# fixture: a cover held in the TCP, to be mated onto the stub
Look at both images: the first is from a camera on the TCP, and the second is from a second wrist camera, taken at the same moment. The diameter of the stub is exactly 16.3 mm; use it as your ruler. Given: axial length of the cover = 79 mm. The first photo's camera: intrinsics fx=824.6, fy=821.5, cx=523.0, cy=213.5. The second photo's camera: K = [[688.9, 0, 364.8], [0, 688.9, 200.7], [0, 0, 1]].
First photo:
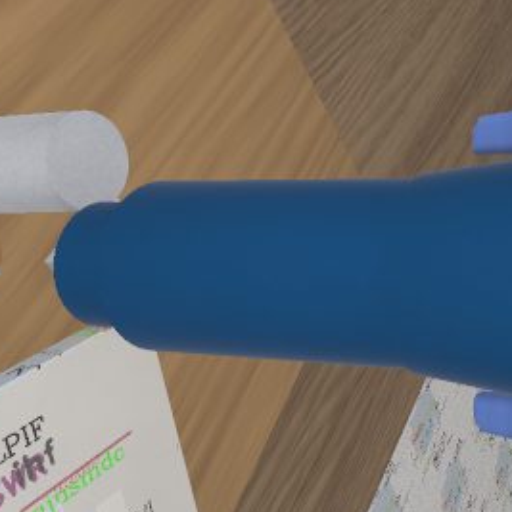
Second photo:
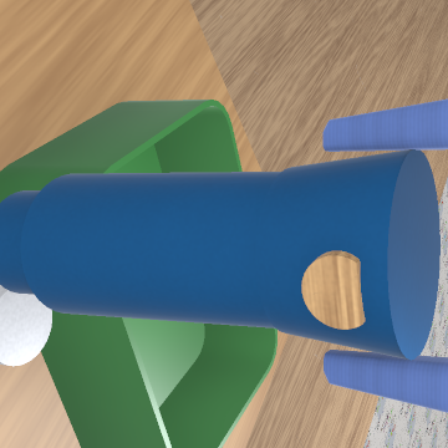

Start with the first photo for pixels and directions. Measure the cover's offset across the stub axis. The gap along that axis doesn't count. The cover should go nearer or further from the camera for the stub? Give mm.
Nearer, 0.7 mm.
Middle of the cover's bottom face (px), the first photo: (105, 263)
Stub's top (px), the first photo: (89, 160)
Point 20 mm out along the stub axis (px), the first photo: (191, 155)
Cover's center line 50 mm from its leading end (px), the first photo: (381, 271)
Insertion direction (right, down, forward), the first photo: [-0.95, 0.02, 0.32]
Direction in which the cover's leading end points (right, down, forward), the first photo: [-0.95, 0.00, 0.32]
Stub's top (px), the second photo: (21, 324)
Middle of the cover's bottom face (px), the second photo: (26, 241)
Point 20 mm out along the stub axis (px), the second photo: (104, 333)
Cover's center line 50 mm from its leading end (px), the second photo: (253, 248)
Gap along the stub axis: 1.8 mm
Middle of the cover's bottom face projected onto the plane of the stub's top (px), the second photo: (19, 241)
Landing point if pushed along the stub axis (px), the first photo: (96, 263)
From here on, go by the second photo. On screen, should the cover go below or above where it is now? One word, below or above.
below
